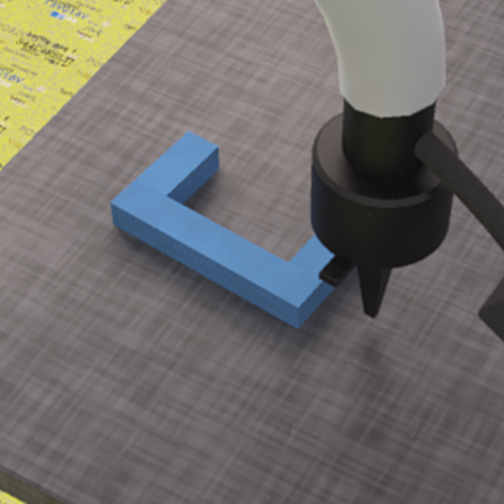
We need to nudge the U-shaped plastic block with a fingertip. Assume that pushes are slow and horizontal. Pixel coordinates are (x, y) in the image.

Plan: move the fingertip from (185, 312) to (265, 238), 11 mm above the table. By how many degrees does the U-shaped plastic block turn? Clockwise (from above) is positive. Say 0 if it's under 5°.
-21
